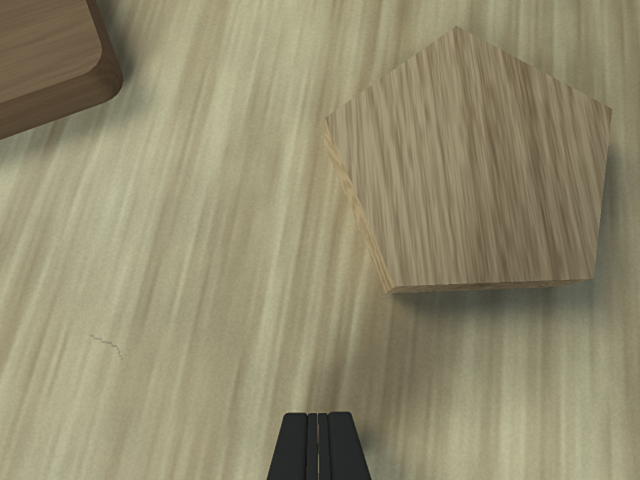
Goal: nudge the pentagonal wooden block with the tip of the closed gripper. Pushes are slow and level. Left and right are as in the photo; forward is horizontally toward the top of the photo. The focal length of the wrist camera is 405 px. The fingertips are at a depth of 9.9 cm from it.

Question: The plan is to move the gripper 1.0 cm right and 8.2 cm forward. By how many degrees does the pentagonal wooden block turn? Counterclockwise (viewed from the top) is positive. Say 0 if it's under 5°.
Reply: -19

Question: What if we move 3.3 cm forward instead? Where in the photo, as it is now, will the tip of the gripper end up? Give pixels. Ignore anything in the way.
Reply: (316, 311)

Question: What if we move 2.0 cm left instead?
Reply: (237, 447)
